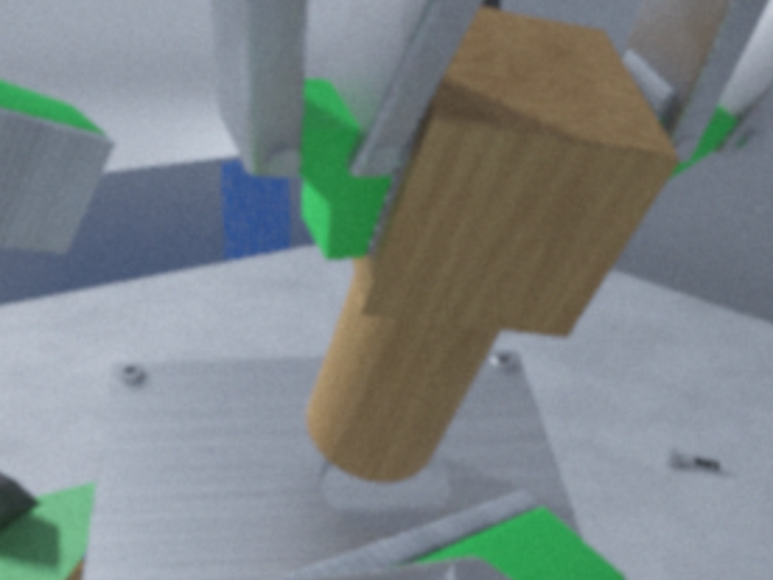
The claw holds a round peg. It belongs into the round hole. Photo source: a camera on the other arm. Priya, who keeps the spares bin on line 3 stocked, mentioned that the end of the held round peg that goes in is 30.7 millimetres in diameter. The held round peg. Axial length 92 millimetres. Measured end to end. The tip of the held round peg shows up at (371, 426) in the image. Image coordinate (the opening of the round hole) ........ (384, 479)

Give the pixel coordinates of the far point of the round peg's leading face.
(377, 378)

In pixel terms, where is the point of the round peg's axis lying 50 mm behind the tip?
(442, 266)

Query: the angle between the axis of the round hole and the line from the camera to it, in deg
38 degrees

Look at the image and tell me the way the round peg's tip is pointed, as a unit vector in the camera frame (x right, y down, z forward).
[-0.21, 0.67, 0.72]

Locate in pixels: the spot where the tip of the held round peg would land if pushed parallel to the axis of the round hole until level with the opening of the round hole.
(366, 472)

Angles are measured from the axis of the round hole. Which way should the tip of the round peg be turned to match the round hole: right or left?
Right

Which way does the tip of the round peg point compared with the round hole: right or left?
Left

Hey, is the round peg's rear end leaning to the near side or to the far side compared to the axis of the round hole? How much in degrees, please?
near side, 1 degree

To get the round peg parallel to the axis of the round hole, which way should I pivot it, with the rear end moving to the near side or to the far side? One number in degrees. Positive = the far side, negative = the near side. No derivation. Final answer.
1

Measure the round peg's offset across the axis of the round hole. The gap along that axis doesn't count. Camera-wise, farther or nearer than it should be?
Farther

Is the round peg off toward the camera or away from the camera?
away from the camera
